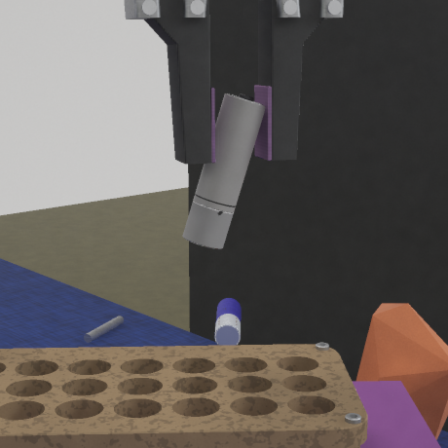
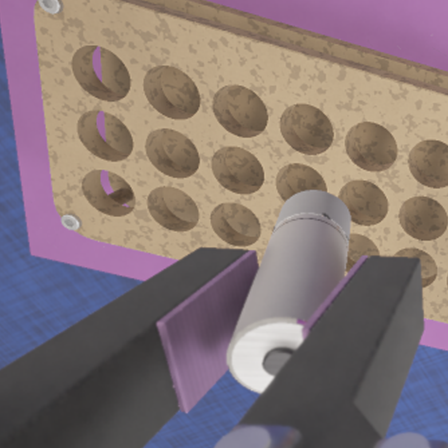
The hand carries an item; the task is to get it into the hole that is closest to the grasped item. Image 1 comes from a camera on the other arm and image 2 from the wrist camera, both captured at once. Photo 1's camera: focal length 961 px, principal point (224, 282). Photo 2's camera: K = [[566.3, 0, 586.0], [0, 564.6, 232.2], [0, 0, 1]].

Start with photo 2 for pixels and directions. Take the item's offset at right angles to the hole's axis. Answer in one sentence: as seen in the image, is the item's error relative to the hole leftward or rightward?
Its error is rightward.
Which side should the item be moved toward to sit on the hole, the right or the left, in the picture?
left
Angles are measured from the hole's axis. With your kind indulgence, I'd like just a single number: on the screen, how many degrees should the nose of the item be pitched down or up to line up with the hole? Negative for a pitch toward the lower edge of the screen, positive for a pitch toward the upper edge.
-2°
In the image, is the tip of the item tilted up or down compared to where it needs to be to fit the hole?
up
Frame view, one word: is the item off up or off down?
down
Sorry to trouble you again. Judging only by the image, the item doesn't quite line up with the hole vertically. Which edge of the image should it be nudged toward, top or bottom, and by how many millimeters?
Top, 3.0 mm
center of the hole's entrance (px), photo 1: (194, 365)
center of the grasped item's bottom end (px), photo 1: (202, 242)
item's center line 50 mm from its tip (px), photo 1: (245, 99)
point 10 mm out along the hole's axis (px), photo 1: (193, 338)
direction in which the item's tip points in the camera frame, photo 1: [-0.29, 0.94, 0.20]
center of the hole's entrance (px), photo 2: (371, 147)
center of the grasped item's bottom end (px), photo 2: (316, 219)
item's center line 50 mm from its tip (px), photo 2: (282, 359)
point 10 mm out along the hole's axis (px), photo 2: (359, 157)
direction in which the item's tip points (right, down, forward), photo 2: [-0.30, -0.43, 0.85]
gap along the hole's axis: 45.2 mm
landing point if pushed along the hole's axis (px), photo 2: (381, 157)
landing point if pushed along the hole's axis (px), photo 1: (203, 367)
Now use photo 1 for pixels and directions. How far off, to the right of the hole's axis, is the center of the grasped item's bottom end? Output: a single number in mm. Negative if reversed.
+3.2
